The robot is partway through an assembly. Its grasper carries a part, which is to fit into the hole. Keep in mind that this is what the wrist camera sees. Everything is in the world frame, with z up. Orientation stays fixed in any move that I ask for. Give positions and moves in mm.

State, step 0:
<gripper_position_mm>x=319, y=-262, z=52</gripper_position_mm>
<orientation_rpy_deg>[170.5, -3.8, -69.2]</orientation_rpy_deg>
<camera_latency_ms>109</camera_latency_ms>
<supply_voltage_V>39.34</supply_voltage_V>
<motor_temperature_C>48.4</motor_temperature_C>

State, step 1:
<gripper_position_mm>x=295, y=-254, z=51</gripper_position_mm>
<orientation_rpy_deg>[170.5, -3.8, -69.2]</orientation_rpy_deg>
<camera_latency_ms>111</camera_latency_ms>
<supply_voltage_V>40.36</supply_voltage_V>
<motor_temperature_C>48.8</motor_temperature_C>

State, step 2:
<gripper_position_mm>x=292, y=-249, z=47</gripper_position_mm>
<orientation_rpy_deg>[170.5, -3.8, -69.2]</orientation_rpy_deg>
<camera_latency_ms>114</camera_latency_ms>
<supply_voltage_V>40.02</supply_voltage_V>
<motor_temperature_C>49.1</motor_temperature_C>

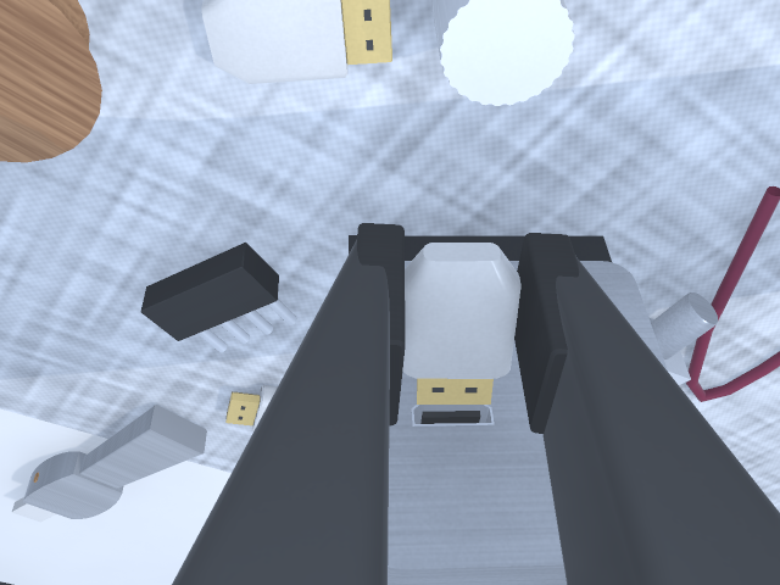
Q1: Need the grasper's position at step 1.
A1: x=295, y=-254, z=51
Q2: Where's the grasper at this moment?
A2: x=292, y=-249, z=47
